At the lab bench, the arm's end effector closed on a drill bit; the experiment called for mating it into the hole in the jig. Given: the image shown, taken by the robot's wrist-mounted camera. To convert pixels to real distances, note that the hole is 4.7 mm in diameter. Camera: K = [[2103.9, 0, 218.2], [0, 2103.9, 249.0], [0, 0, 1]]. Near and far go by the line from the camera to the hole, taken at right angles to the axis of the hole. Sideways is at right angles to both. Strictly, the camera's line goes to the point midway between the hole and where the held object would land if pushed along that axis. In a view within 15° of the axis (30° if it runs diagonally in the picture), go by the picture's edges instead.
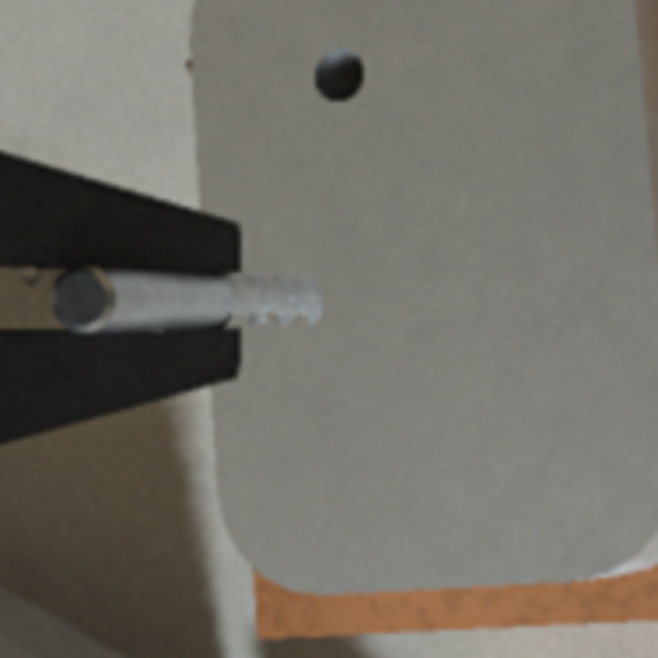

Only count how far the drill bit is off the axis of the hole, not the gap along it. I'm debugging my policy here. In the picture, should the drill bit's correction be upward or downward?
Upward

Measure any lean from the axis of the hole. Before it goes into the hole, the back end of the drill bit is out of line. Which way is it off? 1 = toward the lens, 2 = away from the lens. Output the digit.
1

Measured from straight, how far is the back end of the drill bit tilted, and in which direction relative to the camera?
9°, toward the camera

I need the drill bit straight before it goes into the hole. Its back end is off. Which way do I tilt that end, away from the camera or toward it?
Away from the camera.

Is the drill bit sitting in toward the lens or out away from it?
in
